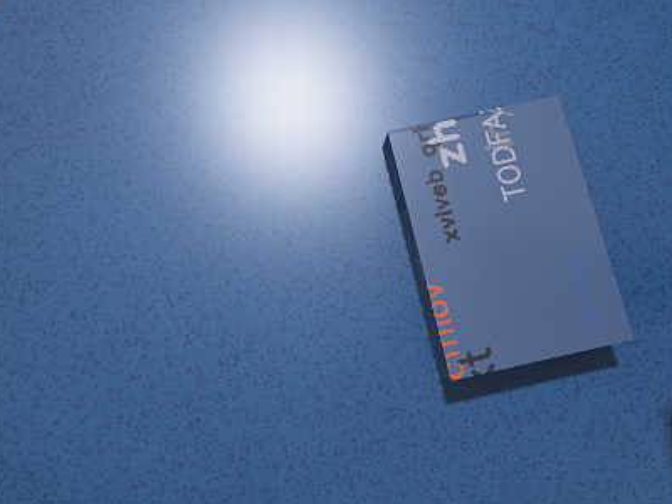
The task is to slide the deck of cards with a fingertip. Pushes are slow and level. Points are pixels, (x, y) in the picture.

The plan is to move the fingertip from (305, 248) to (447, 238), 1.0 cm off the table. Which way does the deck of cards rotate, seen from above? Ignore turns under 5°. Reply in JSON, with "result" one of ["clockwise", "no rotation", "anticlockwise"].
{"result": "no rotation"}
